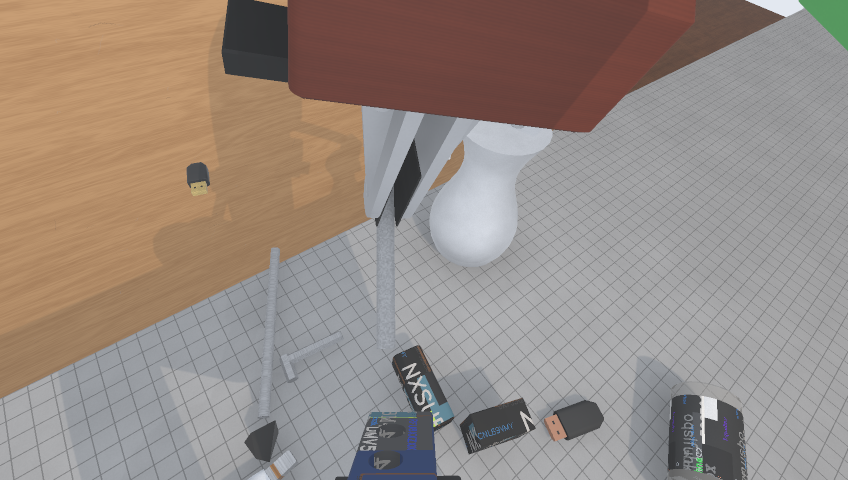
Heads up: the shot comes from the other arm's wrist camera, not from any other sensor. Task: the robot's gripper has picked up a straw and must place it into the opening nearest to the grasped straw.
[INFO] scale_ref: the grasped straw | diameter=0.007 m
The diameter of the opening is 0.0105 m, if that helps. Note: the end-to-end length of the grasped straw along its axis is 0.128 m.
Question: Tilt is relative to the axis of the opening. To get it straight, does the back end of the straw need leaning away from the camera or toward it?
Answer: Toward the camera
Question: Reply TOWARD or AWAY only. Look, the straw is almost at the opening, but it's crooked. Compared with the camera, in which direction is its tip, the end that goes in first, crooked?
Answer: TOWARD
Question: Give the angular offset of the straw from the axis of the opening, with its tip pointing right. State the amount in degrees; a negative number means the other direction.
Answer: 0
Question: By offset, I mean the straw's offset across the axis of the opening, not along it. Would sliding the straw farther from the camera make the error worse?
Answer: Yes
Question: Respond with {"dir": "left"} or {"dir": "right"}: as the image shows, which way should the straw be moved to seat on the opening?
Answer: {"dir": "right"}
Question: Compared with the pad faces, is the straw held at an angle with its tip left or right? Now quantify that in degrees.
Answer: Left, 2 degrees
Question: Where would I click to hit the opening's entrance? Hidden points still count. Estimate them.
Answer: (391, 430)
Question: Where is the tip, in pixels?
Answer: (385, 348)
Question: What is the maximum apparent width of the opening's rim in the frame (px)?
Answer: 30 px
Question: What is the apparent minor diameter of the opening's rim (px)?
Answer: 14 px
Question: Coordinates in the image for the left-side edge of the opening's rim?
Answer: (375, 431)
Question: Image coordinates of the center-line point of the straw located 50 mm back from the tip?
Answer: (385, 215)
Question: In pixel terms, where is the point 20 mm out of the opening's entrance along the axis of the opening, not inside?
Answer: (391, 371)
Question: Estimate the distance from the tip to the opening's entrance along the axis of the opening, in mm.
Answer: 27 mm
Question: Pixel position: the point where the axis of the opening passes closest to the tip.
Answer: (391, 352)
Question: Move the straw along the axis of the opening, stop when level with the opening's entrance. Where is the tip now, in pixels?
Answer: (385, 423)
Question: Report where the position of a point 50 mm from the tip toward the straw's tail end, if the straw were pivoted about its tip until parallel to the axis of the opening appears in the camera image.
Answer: (386, 212)
